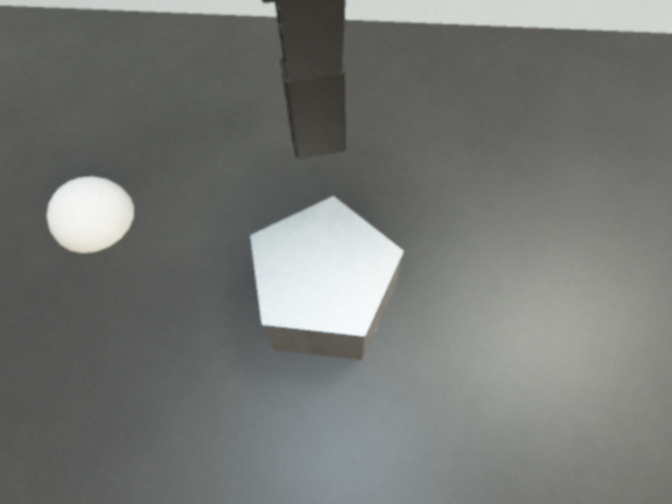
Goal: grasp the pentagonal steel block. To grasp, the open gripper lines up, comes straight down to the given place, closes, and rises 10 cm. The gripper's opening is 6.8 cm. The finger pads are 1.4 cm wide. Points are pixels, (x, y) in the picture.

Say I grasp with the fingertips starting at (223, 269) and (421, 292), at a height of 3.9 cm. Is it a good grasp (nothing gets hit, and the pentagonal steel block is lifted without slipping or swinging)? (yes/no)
no
